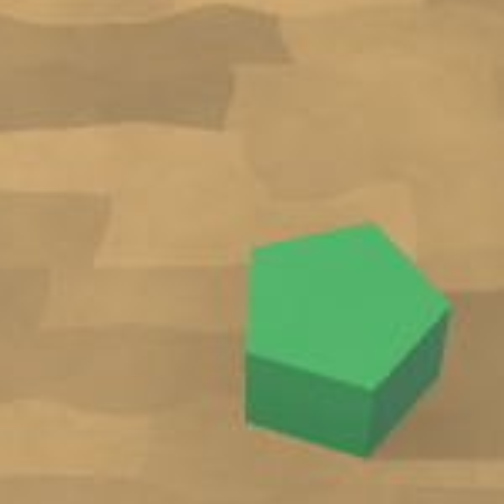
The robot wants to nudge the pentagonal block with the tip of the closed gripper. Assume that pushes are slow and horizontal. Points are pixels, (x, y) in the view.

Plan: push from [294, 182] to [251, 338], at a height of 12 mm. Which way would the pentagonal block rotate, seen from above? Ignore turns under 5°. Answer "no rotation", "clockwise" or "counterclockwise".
counterclockwise

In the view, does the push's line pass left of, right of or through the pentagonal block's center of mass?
Left of it

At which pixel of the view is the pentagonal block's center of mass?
[336, 338]

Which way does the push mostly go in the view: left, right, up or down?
down
